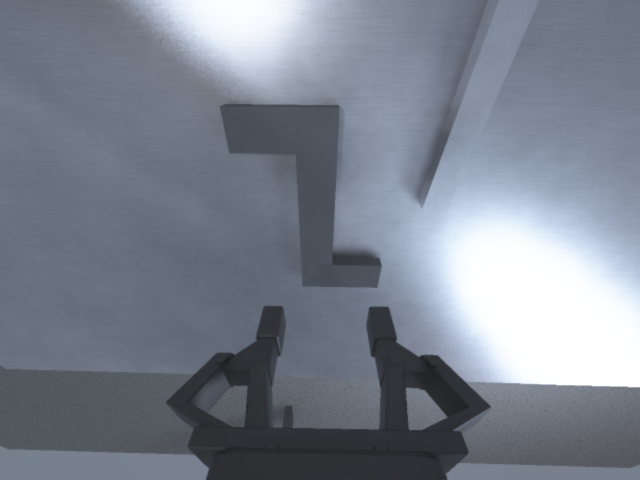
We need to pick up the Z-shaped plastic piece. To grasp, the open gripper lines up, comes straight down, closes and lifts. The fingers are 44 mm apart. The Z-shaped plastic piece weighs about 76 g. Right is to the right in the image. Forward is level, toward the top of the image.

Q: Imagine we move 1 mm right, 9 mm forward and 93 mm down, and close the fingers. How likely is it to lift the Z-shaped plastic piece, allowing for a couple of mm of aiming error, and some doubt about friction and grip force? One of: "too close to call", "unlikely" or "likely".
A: too close to call

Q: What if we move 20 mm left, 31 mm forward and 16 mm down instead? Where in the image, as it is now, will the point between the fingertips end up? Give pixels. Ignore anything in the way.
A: (288, 251)

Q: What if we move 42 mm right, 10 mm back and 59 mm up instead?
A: (442, 472)

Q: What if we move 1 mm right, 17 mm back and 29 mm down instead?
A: (326, 296)

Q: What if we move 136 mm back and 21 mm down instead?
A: (323, 389)

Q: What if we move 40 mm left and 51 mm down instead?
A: (269, 255)

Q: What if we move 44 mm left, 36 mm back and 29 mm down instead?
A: (263, 312)

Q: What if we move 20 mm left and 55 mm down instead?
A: (298, 252)

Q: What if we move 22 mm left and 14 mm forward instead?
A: (282, 298)
